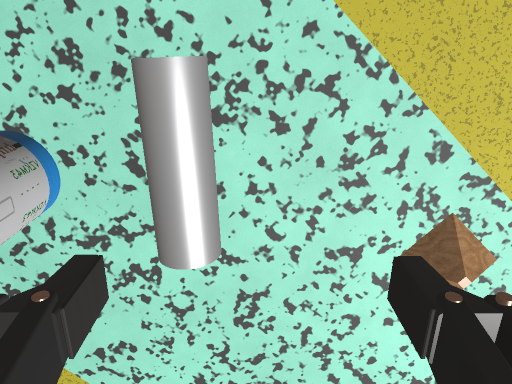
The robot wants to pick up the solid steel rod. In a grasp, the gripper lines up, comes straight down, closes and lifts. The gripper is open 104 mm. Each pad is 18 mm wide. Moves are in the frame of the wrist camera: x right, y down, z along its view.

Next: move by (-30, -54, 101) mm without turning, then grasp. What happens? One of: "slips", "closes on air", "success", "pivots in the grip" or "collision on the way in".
success
